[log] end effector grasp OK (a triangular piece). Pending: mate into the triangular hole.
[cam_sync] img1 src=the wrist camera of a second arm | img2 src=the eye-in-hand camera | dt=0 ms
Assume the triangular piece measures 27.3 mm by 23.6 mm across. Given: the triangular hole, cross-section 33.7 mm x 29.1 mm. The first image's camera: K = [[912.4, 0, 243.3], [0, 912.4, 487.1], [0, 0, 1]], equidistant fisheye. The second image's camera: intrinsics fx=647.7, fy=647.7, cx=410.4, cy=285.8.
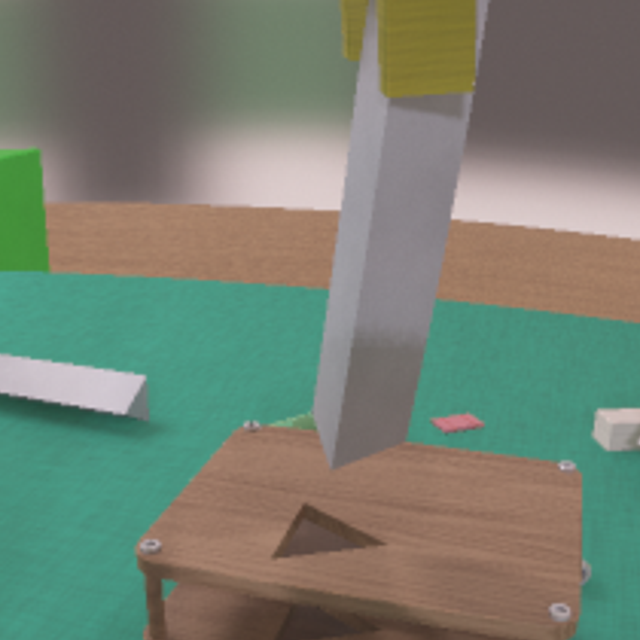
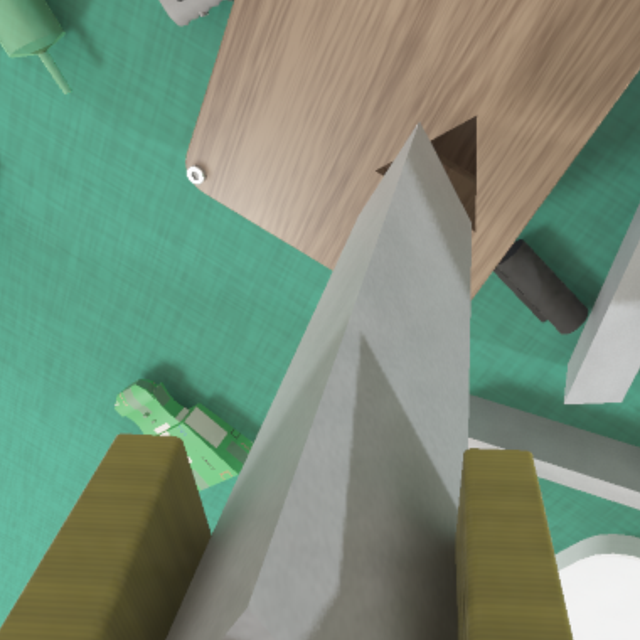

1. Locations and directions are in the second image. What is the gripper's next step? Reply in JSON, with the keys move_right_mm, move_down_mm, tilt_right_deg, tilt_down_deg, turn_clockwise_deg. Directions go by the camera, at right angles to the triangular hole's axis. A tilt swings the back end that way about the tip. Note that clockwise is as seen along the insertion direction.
{"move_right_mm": -0.3, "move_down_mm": 7.2, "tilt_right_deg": -10, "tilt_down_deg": 4, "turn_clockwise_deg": 26}
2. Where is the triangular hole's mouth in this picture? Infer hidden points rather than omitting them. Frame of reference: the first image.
(321, 534)
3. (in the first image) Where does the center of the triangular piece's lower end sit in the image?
(349, 441)
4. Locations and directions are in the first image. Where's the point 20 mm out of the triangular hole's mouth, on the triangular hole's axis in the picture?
(322, 470)
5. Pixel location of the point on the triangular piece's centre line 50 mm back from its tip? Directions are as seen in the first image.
(379, 268)
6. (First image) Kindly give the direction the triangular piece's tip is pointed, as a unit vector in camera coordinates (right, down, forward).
[-0.08, 0.80, 0.59]
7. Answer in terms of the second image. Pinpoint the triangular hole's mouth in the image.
(441, 174)
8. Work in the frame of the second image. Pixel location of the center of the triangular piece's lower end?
(416, 188)
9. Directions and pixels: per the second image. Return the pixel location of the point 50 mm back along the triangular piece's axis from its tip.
(391, 282)
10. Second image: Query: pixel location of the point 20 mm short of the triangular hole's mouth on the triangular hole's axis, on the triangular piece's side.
(423, 202)
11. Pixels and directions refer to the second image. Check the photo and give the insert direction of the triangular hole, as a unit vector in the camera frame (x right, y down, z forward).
[0.26, -0.50, 0.83]
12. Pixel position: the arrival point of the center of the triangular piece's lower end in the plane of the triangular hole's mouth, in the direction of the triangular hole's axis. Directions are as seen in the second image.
(443, 149)
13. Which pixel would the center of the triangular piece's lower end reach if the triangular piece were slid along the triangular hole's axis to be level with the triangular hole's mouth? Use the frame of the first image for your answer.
(346, 532)
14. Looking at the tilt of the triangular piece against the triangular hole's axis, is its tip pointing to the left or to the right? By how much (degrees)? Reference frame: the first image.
left, 7°
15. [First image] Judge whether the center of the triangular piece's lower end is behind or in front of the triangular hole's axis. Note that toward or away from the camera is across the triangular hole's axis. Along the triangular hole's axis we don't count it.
behind
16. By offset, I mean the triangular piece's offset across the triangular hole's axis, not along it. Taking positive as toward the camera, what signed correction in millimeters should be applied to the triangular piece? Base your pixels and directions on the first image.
+1.5 mm
